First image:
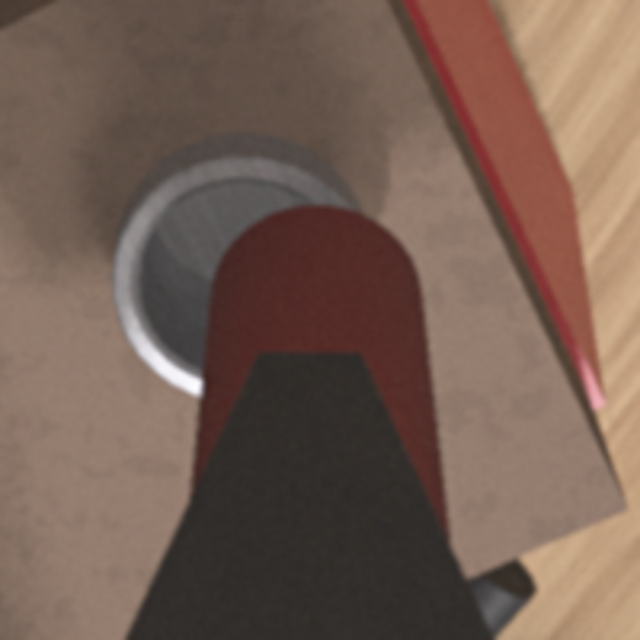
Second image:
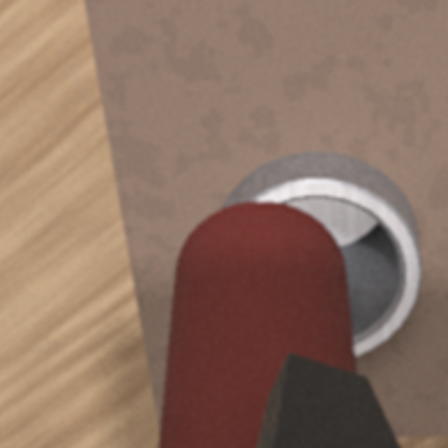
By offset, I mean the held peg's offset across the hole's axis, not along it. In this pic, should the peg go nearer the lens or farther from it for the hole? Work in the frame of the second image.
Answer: Farther
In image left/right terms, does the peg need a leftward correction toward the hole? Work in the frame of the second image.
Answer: No
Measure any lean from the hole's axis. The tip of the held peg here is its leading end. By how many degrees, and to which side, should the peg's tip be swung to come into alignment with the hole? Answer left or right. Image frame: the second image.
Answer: 2 degrees, right
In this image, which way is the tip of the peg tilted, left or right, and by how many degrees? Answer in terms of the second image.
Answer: Left, 2 degrees
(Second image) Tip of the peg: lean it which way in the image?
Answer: Right
